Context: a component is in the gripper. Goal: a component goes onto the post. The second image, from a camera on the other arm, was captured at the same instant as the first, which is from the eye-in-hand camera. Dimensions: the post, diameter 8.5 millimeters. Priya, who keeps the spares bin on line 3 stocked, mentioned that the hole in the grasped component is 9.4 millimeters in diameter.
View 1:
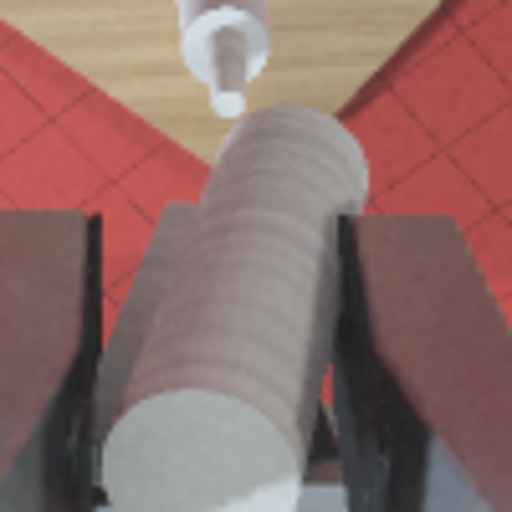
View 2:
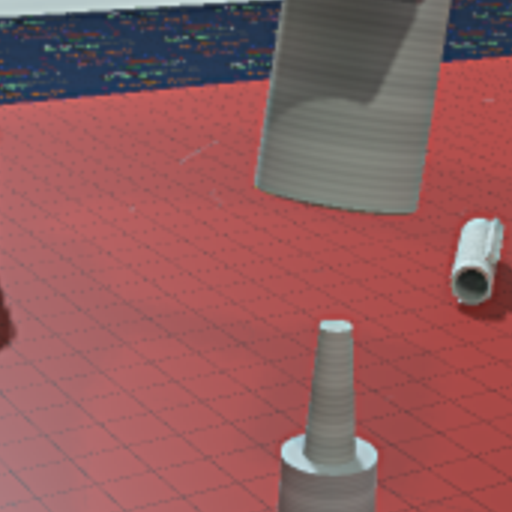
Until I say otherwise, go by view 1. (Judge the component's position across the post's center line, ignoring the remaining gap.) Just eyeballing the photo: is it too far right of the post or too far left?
It's too far right.

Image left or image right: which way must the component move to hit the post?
Image left

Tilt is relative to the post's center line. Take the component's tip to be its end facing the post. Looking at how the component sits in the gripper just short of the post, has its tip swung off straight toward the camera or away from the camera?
Its tip has swung 6° away from the camera.

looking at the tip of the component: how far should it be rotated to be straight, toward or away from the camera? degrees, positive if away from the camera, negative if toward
-6°
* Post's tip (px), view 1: (229, 104)
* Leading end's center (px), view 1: (292, 174)
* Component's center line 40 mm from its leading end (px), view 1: (213, 433)
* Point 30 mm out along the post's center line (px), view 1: (240, 299)
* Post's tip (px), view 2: (335, 325)
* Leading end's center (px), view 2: (334, 199)
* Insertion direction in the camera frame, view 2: [-0.05, 0.97, 0.22]
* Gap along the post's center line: 12 mm
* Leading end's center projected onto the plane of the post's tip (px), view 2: (327, 347)
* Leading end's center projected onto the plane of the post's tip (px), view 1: (284, 105)

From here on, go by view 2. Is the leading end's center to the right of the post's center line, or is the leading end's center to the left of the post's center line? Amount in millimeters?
Left, 1 mm

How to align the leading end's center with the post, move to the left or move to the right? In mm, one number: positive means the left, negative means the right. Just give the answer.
-1
